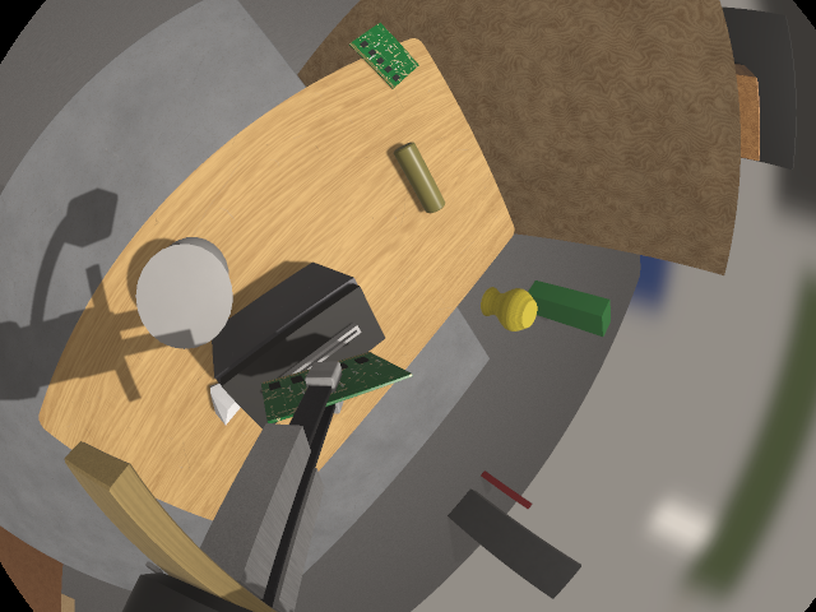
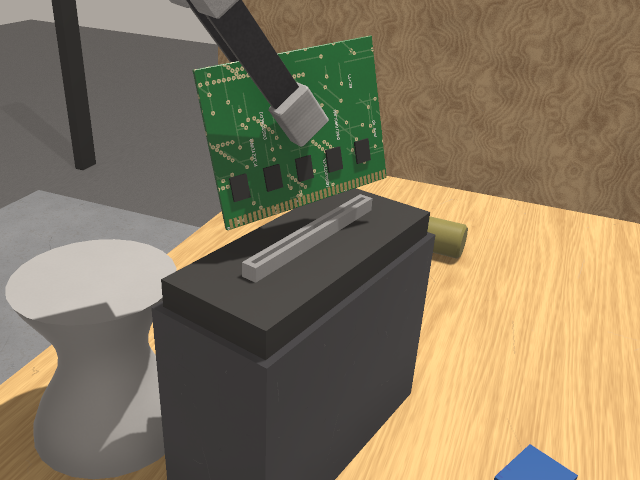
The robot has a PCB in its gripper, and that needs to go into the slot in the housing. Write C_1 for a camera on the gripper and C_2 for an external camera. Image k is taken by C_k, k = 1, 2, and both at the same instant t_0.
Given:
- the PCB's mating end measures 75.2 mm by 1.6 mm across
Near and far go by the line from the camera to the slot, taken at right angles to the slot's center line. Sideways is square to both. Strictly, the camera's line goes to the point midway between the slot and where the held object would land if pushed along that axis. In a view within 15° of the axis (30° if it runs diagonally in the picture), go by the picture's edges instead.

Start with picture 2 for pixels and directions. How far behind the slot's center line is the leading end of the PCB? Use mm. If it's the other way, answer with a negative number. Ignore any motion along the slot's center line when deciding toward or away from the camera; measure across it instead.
0.6
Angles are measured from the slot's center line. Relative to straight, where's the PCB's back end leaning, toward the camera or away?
It's leaning away from the camera.
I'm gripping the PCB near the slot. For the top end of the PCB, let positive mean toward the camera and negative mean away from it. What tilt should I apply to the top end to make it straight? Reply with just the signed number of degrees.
7.0
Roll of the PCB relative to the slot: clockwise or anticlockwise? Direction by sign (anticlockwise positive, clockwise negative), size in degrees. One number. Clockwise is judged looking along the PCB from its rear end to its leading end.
-21.3
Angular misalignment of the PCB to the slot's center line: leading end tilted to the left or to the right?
Right
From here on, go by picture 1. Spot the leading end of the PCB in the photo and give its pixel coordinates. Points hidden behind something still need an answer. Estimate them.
(317, 368)
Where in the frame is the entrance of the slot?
(313, 363)
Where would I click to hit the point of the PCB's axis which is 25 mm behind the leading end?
(326, 379)
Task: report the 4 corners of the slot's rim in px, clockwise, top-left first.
(270, 394), (354, 330), (356, 332), (271, 396)
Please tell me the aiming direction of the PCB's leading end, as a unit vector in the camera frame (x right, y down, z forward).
[-0.52, -0.09, 0.85]
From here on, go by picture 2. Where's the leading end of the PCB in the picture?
(311, 202)
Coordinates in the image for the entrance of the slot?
(314, 226)
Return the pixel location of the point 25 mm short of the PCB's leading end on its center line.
(302, 140)
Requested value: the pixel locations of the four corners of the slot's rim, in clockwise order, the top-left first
(252, 260), (360, 197), (364, 199), (257, 262)
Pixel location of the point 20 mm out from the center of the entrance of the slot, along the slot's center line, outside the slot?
(316, 180)
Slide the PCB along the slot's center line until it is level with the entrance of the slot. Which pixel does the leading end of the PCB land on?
(310, 225)
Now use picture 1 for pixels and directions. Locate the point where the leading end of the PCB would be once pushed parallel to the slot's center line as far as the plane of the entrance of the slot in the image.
(311, 361)
